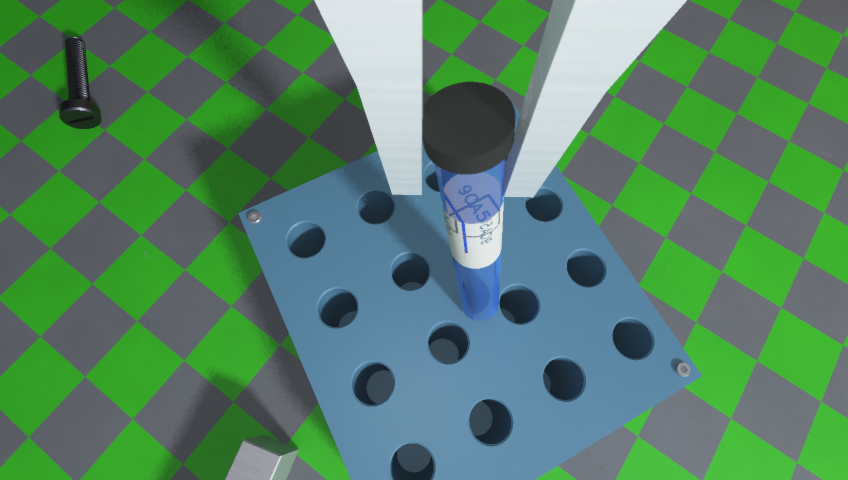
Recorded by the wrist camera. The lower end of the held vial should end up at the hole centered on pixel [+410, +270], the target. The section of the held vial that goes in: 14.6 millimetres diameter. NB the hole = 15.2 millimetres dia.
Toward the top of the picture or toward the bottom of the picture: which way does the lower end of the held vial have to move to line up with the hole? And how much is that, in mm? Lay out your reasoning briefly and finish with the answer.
Bottom at (479, 303), hole at (410, 270)
Gap along the axis ≈ 1.3 mm
Pushed straight in, it lands at (479, 304)
Its miss has a component of 33.0 px toward the bottom of the picture
Scale that way ≈ 2.47 px/mm
Offset = 33.0 / 2.47 = 13.4 mm
=> 13.4 mm up
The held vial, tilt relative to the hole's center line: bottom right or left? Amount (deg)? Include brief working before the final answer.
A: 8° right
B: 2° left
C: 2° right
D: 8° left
Bottom at (479, 303)
50 mm back along its center line: (475, 248)
If it were straight, that would be at (500, 267)
The difference has a component of 23.4 px left
At about 3.47 px/mm, that's 23.4 / 3.47 = 6.7 mm
Its top leans asin(6.7 / 50) = 8° that way, so its bottom points right
=> A
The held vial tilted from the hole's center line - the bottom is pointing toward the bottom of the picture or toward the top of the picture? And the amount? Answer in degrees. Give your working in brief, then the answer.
Bottom at (479, 303)
50 mm back along its center line: (475, 248)
If it were straight, that would be at (500, 267)
The difference has a component of 19.1 px toward the top of the picture
At about 3.32 px/mm, that's 19.1 / 3.32 = 5.8 mm
Its top leans asin(5.8 / 50) = 7° that way, so its bottom points toward the bottom of the picture
=> 7° down
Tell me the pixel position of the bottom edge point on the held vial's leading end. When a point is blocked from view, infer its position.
(480, 319)
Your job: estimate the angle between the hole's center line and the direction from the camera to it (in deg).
16
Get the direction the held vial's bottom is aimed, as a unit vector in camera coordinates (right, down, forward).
[0.12, 0.44, 0.89]
